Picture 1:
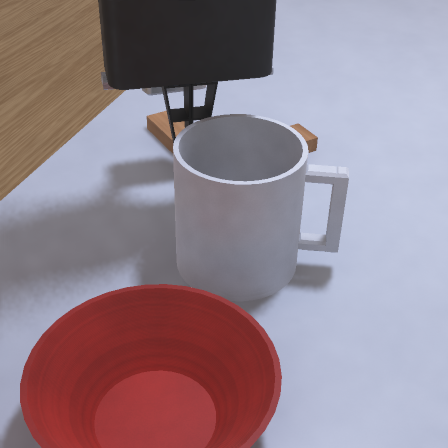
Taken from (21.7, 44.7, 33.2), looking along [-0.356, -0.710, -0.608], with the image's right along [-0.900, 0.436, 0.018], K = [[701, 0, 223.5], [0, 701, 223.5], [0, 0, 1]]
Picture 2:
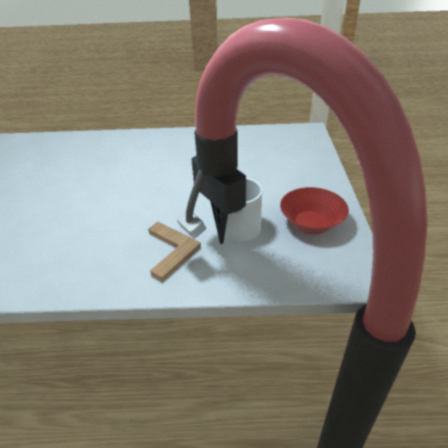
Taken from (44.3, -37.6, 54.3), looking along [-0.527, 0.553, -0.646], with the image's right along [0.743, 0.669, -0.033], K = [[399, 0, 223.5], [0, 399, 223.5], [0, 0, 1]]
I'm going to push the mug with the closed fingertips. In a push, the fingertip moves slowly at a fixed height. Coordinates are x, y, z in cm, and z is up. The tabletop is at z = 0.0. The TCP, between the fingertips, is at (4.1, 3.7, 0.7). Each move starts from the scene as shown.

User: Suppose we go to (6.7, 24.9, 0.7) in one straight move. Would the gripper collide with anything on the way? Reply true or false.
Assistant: true

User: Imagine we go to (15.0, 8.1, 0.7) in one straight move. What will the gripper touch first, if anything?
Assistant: Nothing

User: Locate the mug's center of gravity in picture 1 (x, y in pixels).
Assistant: (246, 216)
